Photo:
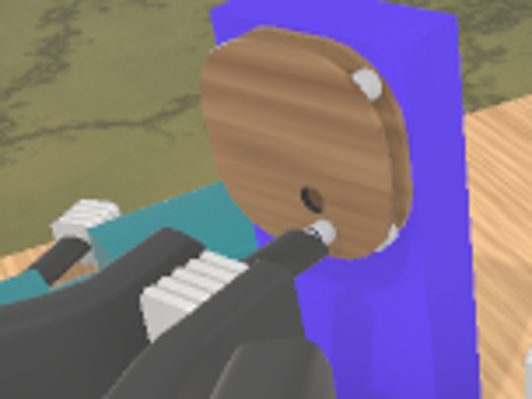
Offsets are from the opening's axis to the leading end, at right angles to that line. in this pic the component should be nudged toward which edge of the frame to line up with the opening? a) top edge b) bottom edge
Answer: a

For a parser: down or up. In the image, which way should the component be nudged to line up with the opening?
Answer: up

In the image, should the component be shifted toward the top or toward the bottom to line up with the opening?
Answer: Toward the top
